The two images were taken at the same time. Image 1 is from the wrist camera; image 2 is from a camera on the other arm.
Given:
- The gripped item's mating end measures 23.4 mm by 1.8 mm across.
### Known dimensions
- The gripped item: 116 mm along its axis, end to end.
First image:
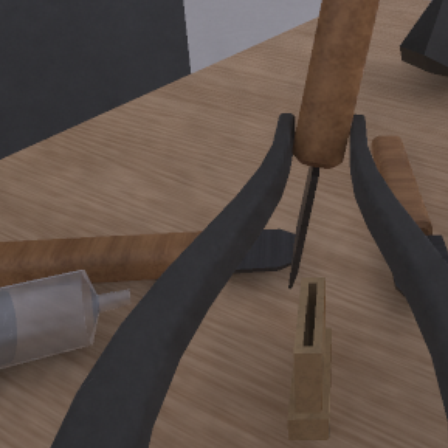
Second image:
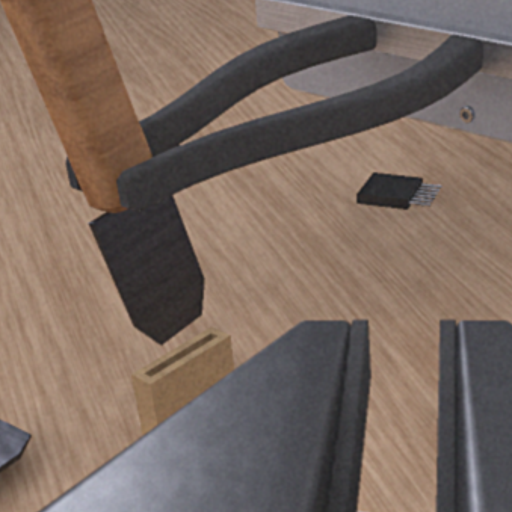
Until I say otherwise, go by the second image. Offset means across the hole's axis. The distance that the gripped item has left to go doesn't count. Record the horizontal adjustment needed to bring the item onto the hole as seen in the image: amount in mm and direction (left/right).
1 mm left
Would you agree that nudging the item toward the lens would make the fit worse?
Yes
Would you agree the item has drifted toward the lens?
Yes
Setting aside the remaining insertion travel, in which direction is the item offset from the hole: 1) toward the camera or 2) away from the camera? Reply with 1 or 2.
1
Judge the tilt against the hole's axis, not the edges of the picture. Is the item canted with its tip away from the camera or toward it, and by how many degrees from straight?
Tip toward the camera, 5°
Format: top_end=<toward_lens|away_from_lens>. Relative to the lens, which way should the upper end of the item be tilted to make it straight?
top_end=toward_lens
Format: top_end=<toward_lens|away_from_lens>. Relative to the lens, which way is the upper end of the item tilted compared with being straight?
top_end=away_from_lens
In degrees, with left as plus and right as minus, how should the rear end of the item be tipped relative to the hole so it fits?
-12°
